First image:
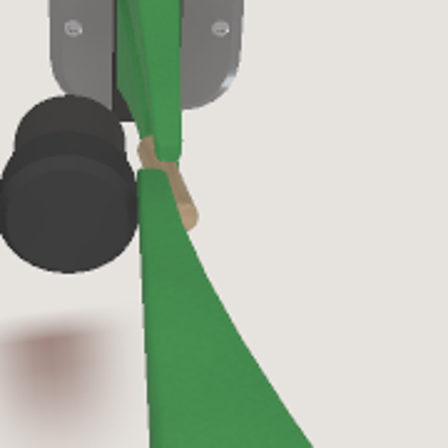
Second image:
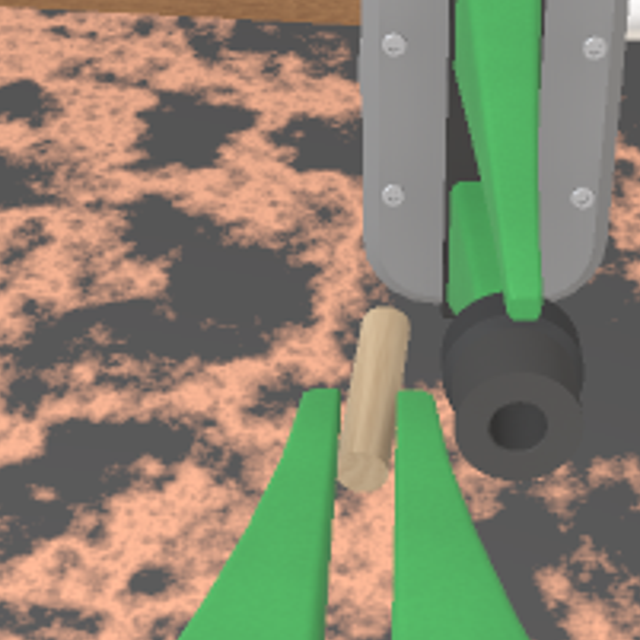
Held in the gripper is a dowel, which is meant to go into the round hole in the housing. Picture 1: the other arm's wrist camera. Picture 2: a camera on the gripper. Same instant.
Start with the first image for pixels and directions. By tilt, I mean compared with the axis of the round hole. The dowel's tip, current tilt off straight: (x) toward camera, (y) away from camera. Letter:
x
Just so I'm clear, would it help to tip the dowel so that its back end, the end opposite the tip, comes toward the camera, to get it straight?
Yes
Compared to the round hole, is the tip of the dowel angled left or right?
Right.
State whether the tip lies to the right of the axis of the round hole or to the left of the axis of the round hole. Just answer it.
Right
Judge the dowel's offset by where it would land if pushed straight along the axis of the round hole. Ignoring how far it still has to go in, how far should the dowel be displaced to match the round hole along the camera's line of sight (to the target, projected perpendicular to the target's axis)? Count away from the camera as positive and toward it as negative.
-21 mm
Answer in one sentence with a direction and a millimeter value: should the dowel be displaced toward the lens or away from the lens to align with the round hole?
It should be displaced 21 mm toward the lens.
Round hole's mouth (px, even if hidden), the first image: (70, 144)
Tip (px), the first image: (181, 218)
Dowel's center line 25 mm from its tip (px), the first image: (157, 159)
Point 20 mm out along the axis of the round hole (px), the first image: (72, 90)
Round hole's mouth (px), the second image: (518, 428)
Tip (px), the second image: (385, 326)
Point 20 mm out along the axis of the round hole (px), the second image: (526, 507)
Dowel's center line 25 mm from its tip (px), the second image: (365, 446)
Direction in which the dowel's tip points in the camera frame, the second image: [0.08, -0.65, 0.75]
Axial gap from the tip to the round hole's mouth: 6 mm
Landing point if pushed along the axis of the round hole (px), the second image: (386, 303)
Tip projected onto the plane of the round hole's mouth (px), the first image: (183, 238)
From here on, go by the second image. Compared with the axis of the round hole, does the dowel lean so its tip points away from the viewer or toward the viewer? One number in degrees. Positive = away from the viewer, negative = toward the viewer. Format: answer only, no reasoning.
-7
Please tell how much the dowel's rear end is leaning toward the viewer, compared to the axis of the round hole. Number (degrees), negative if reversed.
-7
